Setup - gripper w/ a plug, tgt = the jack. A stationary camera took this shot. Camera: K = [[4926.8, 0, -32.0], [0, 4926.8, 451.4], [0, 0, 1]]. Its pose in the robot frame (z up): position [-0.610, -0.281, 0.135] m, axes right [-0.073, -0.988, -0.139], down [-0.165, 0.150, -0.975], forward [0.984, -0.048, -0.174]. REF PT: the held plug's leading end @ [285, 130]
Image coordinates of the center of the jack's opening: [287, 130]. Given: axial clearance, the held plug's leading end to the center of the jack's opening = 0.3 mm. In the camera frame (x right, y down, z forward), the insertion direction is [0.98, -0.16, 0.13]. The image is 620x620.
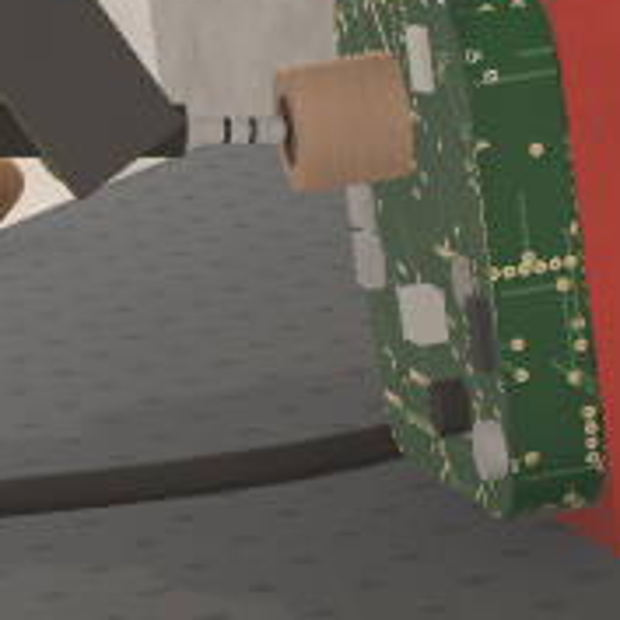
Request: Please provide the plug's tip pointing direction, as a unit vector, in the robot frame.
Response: [0.08, -0.98, -0.16]

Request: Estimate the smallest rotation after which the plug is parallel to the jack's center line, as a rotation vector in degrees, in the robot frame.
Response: [-9, -1, 0]

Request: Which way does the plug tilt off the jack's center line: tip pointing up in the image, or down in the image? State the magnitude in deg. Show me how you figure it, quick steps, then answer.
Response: Tip at [285, 130]
30 mm back along its center line: [64, 129]
If it were straight, that would be at [66, 165]
The difference has a component of 35.5 px up in the image
At about 7.52 px/mm, that's 35.5 / 7.52 = 4.7 mm
Its rear end leans asin(4.7 / 30) = 9° that way, so its tip points down in the image
Final answer: down, 9°

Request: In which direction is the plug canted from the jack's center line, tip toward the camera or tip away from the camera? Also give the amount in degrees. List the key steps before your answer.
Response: If it were straight, the plug would be seen about 79° from end-on
It's seen about 77° from end-on
Its rear end leans 79 - 77 = 2° toward the camera, so its tip points away from the camera
Final answer: away, 2°

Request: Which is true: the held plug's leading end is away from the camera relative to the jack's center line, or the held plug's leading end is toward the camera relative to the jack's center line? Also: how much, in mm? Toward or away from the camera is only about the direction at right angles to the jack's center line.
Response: Hard to tell from this view: somewhere between 2.0 mm toward and 9.0 mm away. I'd look again from closer, or from another side.
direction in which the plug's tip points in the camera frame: [0.99, -0.01, 0.16]
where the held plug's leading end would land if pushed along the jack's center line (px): [287, 130]
